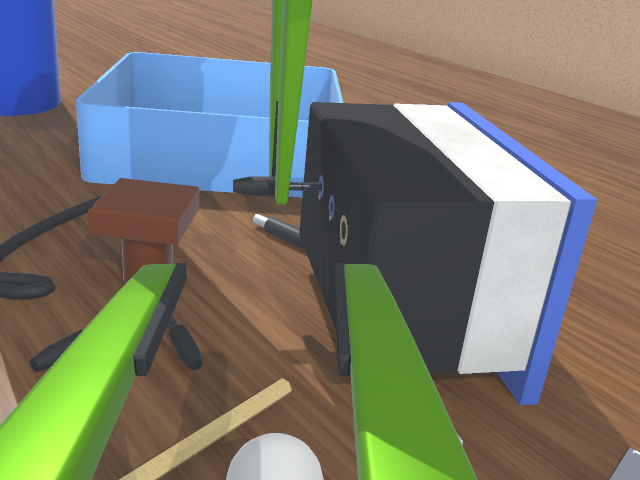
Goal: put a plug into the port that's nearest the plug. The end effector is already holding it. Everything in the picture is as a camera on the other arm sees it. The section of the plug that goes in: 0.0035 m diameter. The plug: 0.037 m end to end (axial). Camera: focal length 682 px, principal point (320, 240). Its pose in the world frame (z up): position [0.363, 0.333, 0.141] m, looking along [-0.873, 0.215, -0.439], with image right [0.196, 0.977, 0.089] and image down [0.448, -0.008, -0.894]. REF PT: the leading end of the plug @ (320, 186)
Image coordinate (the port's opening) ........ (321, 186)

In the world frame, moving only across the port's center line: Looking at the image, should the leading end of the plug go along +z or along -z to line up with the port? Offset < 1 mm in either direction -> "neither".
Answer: neither
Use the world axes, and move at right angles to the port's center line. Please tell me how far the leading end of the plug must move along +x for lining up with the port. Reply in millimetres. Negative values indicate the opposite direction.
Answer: 0.0
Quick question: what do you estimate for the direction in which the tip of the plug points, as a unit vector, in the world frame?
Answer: [0.00, 1.00, 0.00]
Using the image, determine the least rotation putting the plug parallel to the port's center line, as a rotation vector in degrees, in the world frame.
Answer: [0, 0, 0]
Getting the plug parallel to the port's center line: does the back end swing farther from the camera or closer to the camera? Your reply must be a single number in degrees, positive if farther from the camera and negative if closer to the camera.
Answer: 0
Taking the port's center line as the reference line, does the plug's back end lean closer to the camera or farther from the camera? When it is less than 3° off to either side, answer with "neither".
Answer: neither
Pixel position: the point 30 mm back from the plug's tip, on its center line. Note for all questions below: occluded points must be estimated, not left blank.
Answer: (249, 186)
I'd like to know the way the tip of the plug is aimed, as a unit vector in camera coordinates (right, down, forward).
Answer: [0.98, -0.01, 0.21]
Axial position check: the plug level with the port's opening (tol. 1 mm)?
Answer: Yes
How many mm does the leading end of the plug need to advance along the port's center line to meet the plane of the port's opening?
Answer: 0.2 mm
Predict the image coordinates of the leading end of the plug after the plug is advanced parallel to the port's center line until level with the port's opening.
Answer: (321, 186)
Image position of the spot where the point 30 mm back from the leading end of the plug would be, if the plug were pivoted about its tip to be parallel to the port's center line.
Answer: (249, 186)
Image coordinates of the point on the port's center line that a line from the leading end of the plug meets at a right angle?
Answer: (320, 186)
